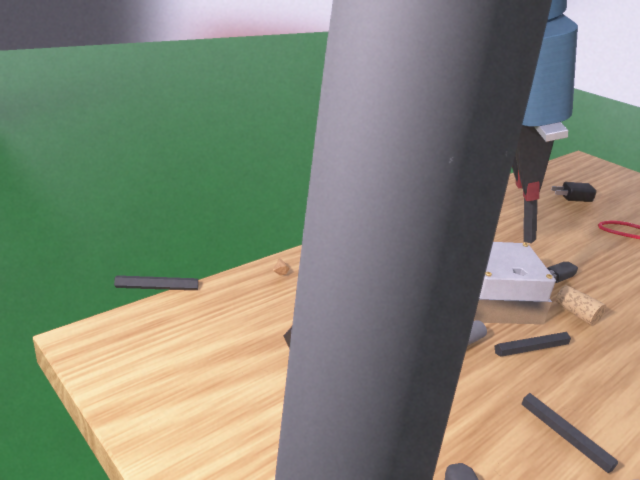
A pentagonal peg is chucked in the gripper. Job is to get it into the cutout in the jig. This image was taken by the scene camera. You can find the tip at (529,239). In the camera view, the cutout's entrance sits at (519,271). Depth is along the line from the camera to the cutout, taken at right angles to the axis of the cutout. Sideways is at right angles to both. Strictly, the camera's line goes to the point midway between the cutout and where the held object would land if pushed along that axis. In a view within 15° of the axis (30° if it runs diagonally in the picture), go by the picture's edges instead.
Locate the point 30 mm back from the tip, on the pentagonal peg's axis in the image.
(529,211)
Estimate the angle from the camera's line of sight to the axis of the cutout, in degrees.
61°
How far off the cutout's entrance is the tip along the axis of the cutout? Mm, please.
32 mm
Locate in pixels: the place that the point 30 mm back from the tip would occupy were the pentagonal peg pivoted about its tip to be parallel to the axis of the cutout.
(538,209)
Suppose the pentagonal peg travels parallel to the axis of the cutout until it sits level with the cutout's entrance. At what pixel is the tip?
(519,270)
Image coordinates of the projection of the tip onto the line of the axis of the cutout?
(529,240)
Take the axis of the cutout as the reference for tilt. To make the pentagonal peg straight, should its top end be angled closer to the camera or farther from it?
It should be angled farther from the camera.
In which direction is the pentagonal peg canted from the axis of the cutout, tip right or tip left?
Right
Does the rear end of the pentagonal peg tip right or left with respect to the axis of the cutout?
Left
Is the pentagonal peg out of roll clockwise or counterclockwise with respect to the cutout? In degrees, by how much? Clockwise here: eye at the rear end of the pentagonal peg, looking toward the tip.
Unclear from this view: somewhere between 8° clockwise and 27° counterclockwise. A closer look or another angle would help.
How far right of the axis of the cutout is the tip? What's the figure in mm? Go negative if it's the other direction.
0
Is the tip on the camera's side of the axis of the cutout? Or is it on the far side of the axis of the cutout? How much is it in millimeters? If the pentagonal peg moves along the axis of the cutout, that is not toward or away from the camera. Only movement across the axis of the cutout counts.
Far side, 2 mm
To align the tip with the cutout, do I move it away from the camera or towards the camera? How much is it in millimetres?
Towards, 2 mm
